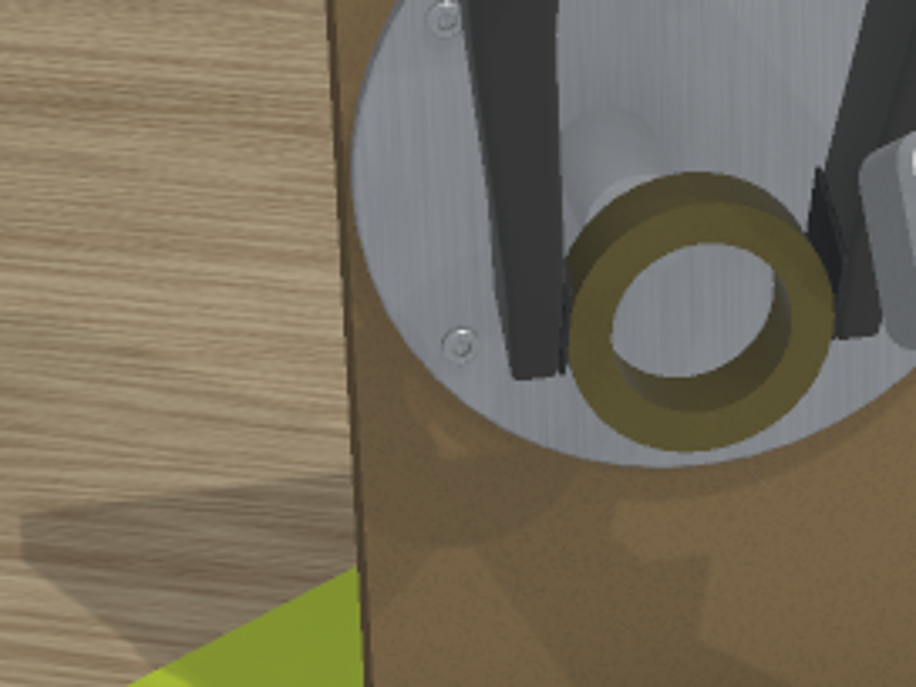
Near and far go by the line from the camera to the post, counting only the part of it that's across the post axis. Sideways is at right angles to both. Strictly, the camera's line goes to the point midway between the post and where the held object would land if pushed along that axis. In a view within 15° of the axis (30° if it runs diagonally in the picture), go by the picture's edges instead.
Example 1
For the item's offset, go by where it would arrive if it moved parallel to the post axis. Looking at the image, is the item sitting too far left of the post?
No
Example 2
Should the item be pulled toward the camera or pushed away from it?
pulled
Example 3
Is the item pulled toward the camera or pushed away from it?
pushed
